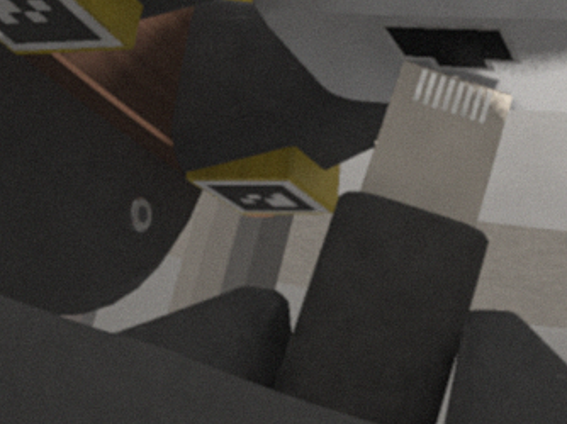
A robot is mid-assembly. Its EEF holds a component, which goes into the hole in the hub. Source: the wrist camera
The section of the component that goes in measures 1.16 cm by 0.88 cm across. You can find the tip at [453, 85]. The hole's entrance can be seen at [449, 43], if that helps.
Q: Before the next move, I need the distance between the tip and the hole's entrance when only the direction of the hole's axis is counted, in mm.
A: 3.1 mm

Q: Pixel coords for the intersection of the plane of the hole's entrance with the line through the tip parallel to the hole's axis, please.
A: [458, 60]

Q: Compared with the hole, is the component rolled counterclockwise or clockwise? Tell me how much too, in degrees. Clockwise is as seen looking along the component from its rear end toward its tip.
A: clockwise, 26°

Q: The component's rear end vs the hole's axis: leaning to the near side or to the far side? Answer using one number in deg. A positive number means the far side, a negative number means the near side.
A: 3

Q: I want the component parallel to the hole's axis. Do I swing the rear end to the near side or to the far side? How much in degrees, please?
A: near side, 3°

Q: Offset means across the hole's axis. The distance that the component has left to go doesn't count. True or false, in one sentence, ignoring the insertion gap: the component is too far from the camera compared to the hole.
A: True, it is too far from the camera.

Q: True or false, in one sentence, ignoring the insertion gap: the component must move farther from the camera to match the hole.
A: False, it must not move farther from the camera.

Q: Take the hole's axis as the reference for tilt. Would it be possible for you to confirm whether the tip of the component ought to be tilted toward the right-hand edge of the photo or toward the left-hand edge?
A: It ought to be tilted toward the left-hand edge.

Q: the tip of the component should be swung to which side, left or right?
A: left
